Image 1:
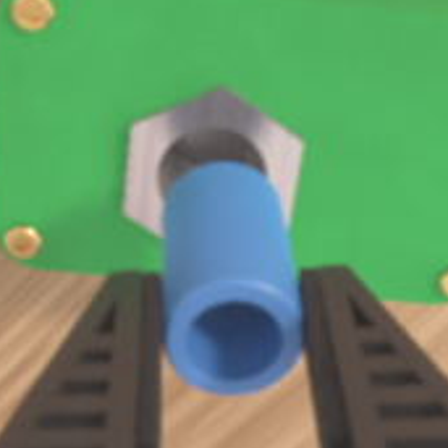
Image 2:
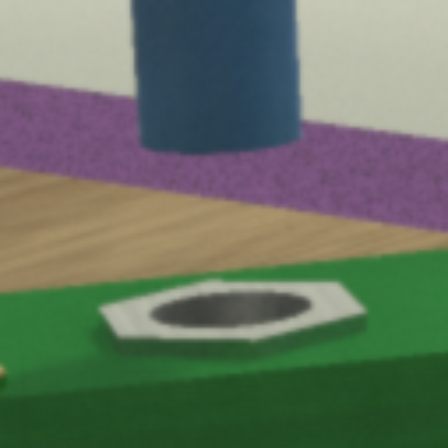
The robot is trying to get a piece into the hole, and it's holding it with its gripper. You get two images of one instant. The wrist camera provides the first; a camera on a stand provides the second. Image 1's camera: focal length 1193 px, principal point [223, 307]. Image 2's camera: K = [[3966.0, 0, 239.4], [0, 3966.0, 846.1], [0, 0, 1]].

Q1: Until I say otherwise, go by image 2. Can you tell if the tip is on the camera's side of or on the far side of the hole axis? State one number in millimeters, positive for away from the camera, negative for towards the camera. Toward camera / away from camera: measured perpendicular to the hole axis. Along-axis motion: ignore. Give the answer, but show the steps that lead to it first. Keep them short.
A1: Image 2: tip at [220, 139], hole at [230, 309]
Image 1: tip at [222, 216], hole at [212, 178]
Let g be the gap along the axis, d the offset away from image 2's camera, and s the offset to the right in image 2
s ≈ 0.1 mm
In image 2 it looks 17.2 mm out along the axis: 0.98 g + 0.22 d = 17.2
In image 1 it looks 5.3 mm out along the axis: 0.46 g - 0.84 d + 0.29 s = 5.3
Solving: g = 16.9 mm, d = 3.0 mm
So: 3.0
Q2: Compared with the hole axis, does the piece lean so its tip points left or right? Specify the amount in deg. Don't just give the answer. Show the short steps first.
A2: Tip at [220, 139]
10 mm back along its center line: [215, 40]
If it were straight, that would be at [214, 40]
The difference has a component of 1.1 px right
At about 9.89 px/mm, that's 1.1 / 9.89 = 0.1 mm
Its back end leans asin(0.1 / 10) = 1° that way, so its tip points left
So: 1° left
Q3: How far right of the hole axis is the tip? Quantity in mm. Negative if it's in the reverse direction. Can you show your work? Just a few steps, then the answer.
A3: Tip at [220, 139], hole at [230, 309]
Gap along the axis ≈ 17.0 mm
Pushed straight in, it lands at [231, 302]
Its miss has a component of 1.2 px right
Scale that way ≈ 9.7 px/mm
Offset = 1.2 / 9.7 = 0.1 mm
So: 0.1
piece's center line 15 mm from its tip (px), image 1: [227, 274]
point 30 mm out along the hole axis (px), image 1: [218, 285]
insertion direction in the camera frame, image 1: [-0.03, -0.55, 0.83]
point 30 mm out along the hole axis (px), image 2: [211, 14]
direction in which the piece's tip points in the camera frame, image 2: [0.05, 0.94, 0.34]
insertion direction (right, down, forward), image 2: [0.06, 0.94, 0.35]
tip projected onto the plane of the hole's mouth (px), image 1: [218, 161]
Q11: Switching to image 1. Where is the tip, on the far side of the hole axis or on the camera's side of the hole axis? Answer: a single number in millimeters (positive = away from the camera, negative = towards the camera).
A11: -2.8
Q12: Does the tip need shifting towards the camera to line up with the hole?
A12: no
